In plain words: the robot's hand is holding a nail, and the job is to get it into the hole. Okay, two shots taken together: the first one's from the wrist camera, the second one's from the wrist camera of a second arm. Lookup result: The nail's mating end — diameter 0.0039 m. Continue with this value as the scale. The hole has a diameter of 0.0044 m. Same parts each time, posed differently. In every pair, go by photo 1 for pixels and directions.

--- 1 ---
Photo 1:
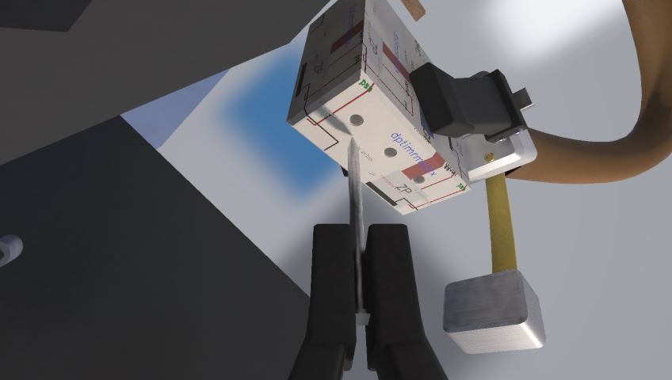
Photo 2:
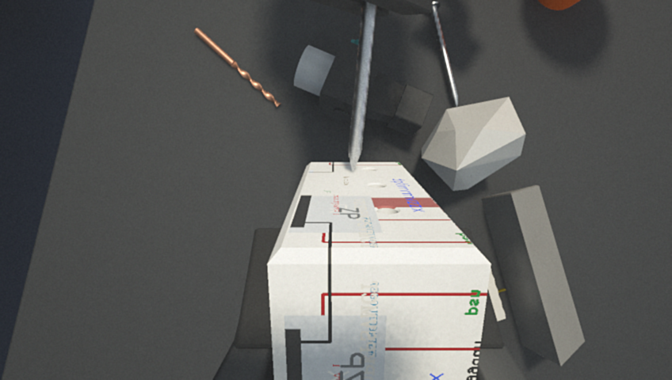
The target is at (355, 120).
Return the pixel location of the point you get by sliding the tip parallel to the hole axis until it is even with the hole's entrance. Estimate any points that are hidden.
(352, 136)
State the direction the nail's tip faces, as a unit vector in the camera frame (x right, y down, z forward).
[0.00, -0.78, 0.63]

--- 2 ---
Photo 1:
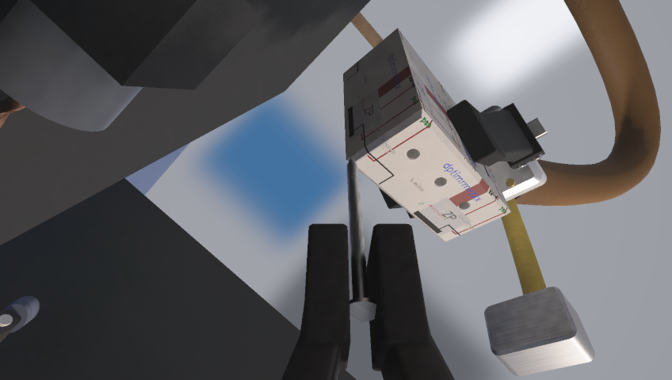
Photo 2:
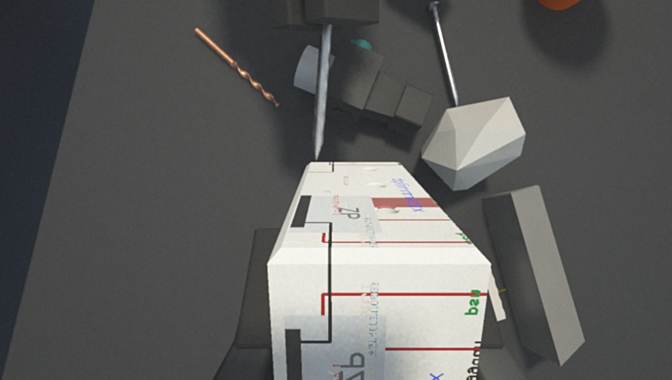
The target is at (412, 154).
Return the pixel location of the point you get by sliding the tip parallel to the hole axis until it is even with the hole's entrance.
(351, 157)
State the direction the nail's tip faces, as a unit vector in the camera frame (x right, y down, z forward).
[0.00, -0.63, 0.77]

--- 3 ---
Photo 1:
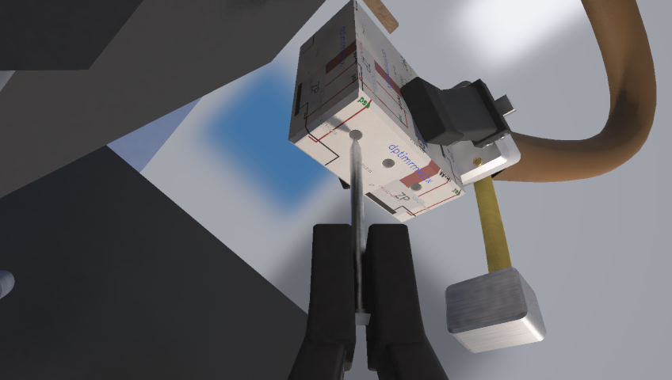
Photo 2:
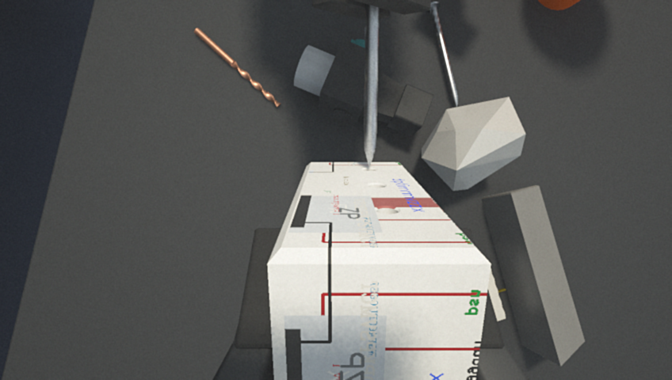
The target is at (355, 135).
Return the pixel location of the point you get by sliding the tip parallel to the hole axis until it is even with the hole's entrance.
(355, 135)
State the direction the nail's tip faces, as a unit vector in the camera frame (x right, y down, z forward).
[0.02, -0.78, 0.63]

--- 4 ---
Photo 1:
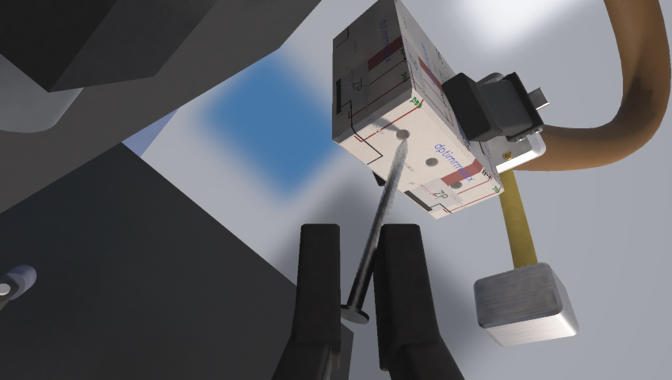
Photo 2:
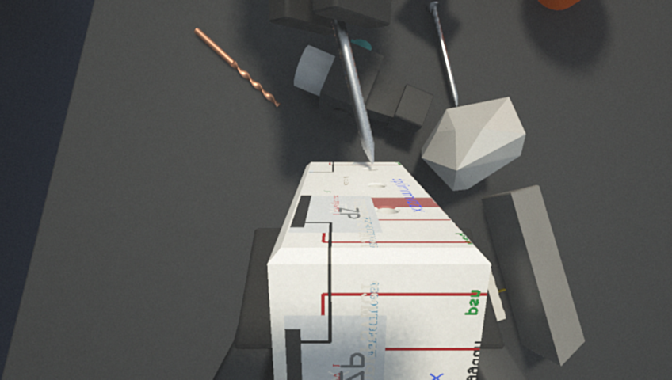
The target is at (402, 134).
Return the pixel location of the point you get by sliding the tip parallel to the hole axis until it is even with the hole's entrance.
(405, 134)
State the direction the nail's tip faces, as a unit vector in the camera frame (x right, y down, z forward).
[0.32, -0.76, 0.56]

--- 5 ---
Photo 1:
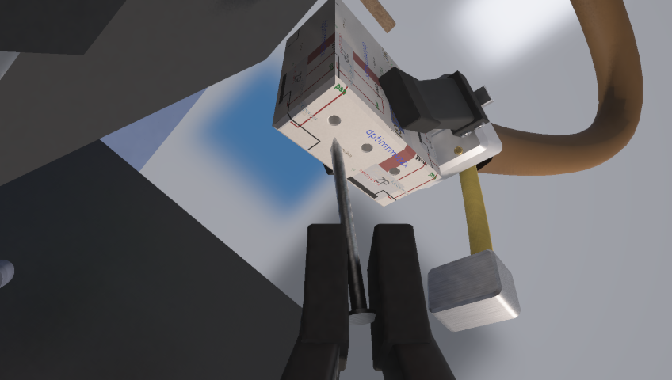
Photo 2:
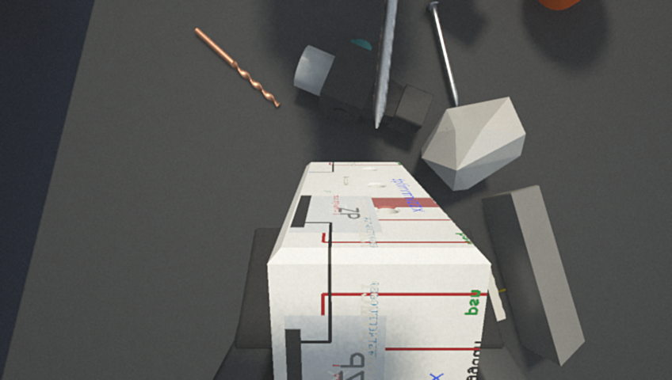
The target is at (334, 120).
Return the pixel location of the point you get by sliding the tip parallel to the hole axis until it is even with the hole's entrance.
(334, 114)
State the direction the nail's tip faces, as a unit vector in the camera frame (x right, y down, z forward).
[-0.10, -0.78, 0.62]
